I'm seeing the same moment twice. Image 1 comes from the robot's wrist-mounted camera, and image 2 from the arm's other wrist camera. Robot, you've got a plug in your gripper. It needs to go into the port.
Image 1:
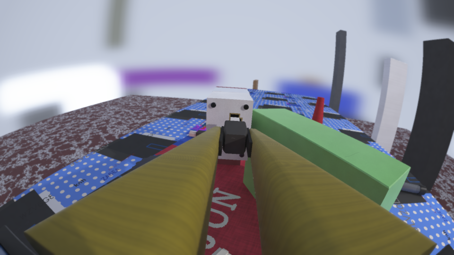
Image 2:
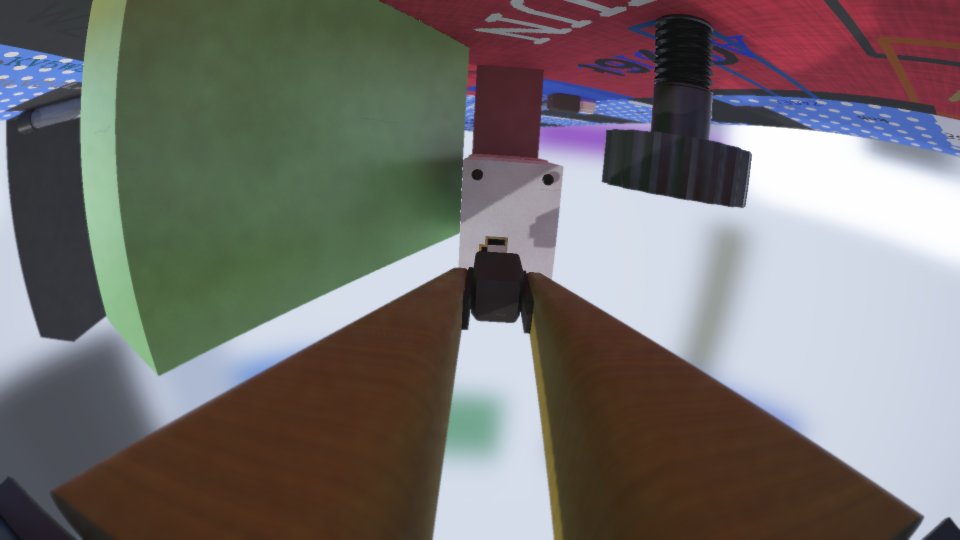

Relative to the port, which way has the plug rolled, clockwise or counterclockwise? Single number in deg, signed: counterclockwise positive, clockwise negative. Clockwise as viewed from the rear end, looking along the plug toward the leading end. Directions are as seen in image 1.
0
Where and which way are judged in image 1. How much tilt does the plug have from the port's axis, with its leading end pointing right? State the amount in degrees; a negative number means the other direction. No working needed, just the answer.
0
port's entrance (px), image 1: (234, 121)
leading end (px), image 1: (234, 124)
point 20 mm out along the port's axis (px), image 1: (234, 129)
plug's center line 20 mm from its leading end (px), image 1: (234, 133)
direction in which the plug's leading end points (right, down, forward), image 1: [0.03, -0.31, 0.95]
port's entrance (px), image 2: (495, 253)
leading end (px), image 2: (495, 260)
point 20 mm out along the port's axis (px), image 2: (496, 270)
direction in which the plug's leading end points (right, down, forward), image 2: [0.03, -0.31, 0.95]
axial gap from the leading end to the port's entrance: 9 mm
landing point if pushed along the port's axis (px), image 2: (495, 253)
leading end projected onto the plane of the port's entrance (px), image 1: (234, 121)
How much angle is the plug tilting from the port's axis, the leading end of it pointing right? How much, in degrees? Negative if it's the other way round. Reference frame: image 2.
0
